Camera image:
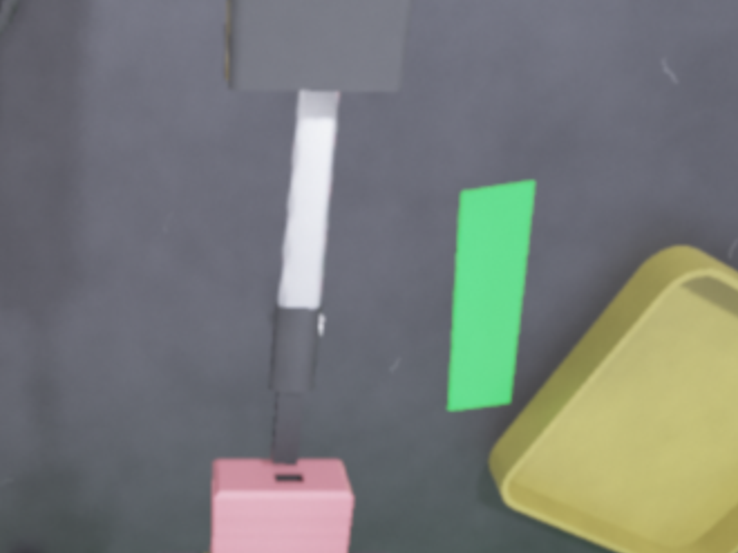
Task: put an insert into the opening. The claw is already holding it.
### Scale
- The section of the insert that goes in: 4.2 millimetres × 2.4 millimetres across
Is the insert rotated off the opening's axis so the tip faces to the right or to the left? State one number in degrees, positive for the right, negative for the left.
-1
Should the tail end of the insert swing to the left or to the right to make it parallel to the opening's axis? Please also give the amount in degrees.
1° left
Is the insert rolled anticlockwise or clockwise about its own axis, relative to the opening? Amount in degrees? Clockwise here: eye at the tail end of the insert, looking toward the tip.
Unclear from this view: probably between 24° clockwise and 17° anticlockwise. A closer look or another angle would help.
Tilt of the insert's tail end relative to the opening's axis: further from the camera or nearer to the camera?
Further
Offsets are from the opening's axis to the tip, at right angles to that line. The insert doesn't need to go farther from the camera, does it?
No, it doesn't.
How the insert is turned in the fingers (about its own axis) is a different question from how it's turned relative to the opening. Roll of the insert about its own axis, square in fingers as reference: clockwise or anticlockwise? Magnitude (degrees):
Can't tell exactly from this view: somewhere between 29° clockwise and 13° anticlockwise. I'd look again from closer, or from another side.
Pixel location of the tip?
[284, 462]
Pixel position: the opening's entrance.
[289, 478]
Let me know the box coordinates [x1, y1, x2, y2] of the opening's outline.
[273, 473, 304, 482]
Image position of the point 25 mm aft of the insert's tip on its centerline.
[298, 307]
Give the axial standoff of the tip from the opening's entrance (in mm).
1.5
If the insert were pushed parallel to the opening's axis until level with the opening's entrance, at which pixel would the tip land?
[283, 470]
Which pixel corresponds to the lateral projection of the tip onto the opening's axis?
[289, 470]
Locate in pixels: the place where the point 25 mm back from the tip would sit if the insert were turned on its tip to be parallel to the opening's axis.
[294, 308]
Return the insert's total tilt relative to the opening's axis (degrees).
2
